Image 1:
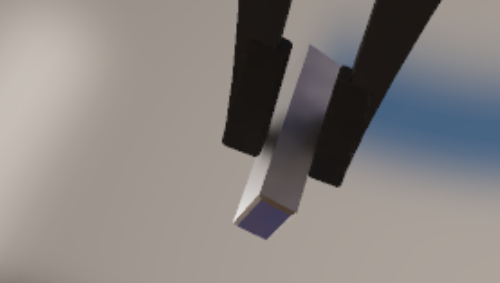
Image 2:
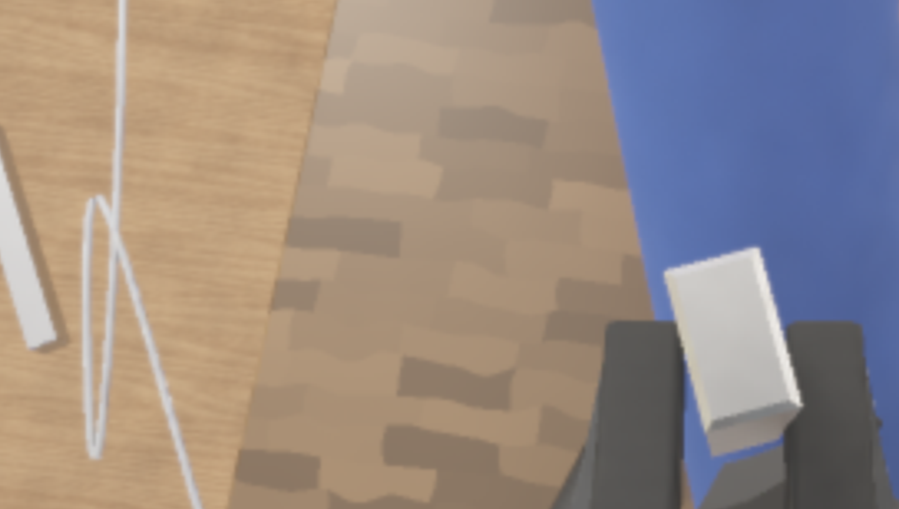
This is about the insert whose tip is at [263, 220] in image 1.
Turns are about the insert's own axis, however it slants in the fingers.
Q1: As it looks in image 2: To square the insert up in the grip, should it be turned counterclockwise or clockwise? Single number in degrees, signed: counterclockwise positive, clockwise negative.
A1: -15
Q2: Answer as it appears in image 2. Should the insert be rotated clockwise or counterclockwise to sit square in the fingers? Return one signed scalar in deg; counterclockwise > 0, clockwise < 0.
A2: -15
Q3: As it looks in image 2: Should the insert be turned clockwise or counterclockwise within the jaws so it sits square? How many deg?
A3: 15 deg clockwise
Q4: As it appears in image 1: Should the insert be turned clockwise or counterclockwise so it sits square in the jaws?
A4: counterclockwise
